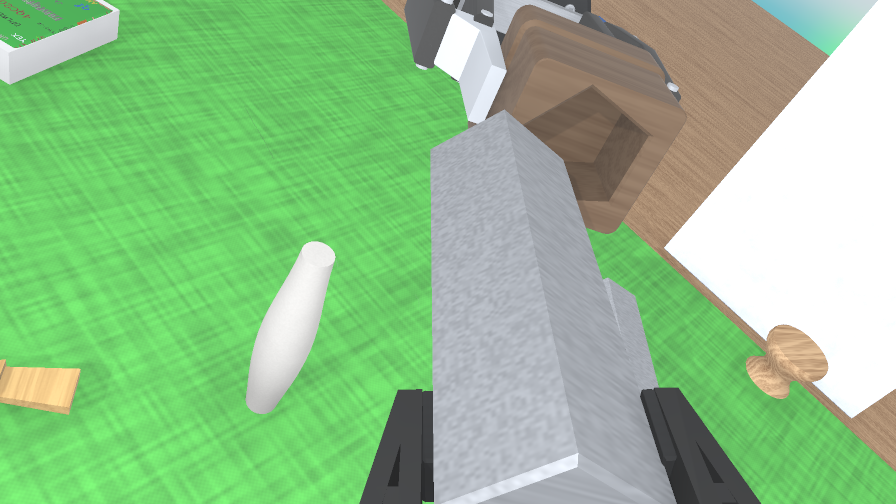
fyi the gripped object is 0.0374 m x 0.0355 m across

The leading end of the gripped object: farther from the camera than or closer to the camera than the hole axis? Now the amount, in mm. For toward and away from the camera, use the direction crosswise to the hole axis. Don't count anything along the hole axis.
8.7 mm closer

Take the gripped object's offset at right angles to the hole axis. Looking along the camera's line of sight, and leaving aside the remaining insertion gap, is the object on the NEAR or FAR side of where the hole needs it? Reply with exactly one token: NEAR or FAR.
NEAR

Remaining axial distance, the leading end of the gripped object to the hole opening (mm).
11.9 mm

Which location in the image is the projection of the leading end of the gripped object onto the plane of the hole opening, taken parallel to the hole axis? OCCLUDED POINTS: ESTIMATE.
(491, 151)

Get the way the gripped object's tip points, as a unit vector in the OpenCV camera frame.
[-0.03, -0.59, 0.81]

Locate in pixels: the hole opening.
(579, 154)

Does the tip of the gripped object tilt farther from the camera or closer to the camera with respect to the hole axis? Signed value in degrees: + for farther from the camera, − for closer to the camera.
-0.3

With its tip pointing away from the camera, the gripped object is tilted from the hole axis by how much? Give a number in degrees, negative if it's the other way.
-0.3

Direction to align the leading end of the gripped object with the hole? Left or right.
right

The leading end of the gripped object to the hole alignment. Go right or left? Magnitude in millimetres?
25.3 mm right

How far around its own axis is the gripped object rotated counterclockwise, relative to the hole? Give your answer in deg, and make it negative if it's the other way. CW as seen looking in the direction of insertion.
-2.6

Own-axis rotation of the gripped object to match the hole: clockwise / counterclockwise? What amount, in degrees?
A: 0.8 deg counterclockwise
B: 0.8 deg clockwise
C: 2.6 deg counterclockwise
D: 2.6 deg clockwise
C

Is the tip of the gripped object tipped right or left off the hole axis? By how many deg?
0.3 deg left

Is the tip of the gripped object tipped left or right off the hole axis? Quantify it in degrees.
0.3 deg left

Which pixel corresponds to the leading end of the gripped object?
(493, 171)
